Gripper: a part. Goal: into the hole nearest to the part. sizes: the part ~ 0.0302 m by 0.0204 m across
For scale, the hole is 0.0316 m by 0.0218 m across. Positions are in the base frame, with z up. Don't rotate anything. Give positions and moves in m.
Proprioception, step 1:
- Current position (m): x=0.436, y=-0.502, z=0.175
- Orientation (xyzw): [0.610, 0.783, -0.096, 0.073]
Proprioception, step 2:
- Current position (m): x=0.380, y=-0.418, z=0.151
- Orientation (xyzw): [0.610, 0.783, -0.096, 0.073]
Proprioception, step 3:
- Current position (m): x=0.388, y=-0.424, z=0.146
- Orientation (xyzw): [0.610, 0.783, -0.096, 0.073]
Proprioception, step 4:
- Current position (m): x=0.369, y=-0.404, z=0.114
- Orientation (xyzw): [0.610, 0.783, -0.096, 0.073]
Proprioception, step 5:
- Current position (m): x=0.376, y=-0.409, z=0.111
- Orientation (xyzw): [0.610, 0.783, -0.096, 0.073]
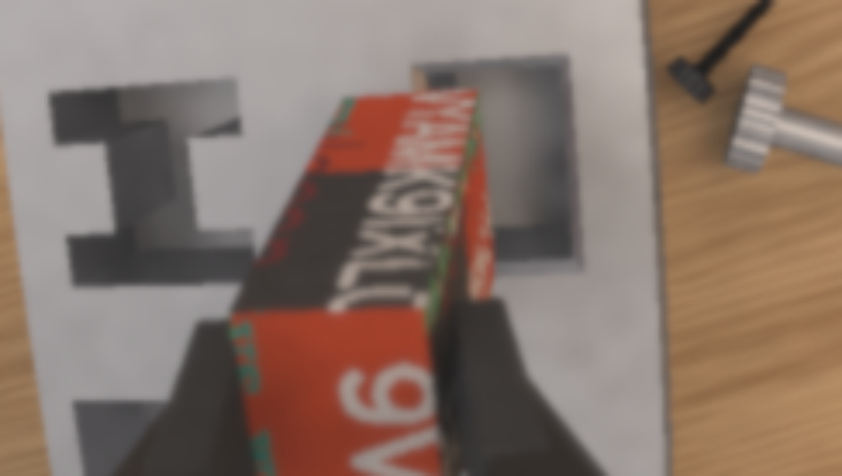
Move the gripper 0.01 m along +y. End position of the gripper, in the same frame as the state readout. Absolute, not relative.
x=0.376, y=-0.399, z=0.111
